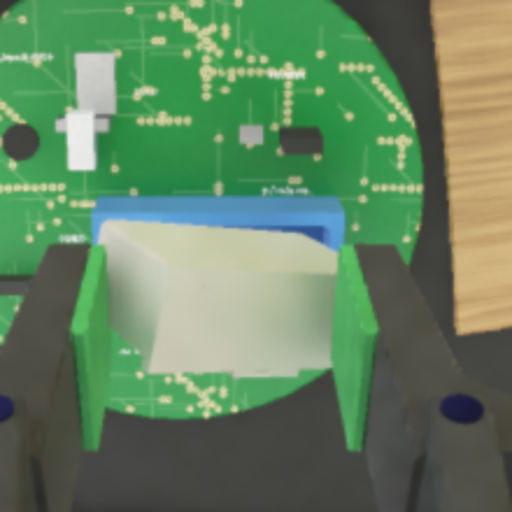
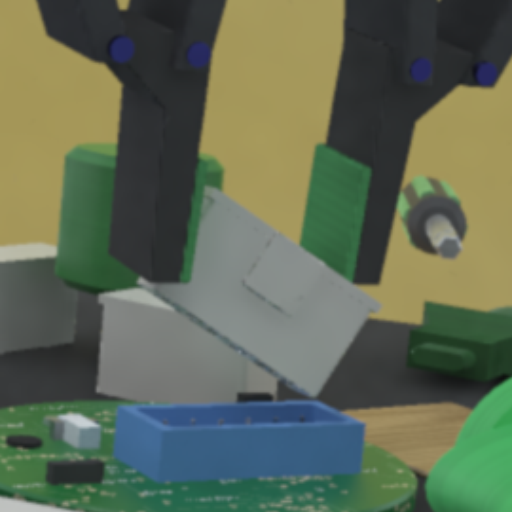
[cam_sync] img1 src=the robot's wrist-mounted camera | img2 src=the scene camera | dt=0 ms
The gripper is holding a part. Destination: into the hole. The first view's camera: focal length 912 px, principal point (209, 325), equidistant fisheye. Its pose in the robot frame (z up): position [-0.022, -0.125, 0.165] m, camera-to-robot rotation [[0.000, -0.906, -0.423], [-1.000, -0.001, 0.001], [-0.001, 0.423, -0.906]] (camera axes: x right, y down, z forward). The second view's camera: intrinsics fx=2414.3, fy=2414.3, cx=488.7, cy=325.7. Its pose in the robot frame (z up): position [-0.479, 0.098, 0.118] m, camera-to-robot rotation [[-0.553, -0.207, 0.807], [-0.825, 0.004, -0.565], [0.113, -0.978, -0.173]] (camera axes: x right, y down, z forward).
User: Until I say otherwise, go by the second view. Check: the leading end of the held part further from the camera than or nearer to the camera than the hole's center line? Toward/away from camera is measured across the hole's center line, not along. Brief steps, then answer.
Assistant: The second view: leading end at (225, 341), hole at (242, 414)
The first view: leading end at (201, 269), hole at (218, 265)
Let g be the gap along the axis, d the offset away from the second view's camera, and s the offset to the right in the second view
s ≈ -4.6 mm
In the second view it looks 13.8 mm out along the axis: 0.98 g + 0.22 d = 13.8
In the first view it looks 0.6 mm out along the axis: 0.36 g - 0.8 d + 0.47 s = 0.6
Solving: g = 13.5 mm, d = 2.6 mm
So: further

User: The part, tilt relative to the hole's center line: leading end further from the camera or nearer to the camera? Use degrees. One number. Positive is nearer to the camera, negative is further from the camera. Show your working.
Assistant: If it were straight, the part would be seen about 79° from end-on
It's seen about 94° from end-on
Its tail end leans 94 - 79 = 15° further from the camera, so its leading end points nearer to the camera
So: 15

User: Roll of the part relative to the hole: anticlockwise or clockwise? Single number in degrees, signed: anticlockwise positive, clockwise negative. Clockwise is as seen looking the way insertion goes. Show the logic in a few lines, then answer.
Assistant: Across its leading end, its midline runs from (143, 286) to (305, 395)
Matched to the hole, that would run from (152, 289) to (295, 390)
So it's rolled about 14° clockwise
So: -14

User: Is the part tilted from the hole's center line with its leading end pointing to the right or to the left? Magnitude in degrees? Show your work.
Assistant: Leading end at (225, 341)
20 mm back along its center line: (282, 255)
If it were straight, that would be at (235, 239)
The difference has a component of 48.2 px to the right
At about 5.22 px/mm, that's 48.2 / 5.22 = 9.2 mm
Its tail end leans asin(9.2 / 20) = 27° that way, so its leading end points to the left
So: left, 27°

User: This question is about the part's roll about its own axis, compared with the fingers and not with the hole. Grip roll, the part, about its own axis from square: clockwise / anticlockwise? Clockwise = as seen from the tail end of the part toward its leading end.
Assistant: clockwise
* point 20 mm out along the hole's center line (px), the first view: (219, 311)
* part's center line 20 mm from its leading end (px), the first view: (272, 315)
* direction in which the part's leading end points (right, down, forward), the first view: [-0.52, -0.38, 0.77]
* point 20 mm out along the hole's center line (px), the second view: (252, 313)
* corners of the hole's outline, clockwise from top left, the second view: (133, 408), (312, 403), (349, 421), (168, 426)
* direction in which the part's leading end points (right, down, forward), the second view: [-0.54, 0.84, -0.13]
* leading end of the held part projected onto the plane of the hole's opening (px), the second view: (219, 409)
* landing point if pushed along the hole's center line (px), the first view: (202, 240)

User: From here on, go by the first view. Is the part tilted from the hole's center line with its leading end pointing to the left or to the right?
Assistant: left

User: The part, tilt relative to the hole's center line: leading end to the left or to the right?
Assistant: left
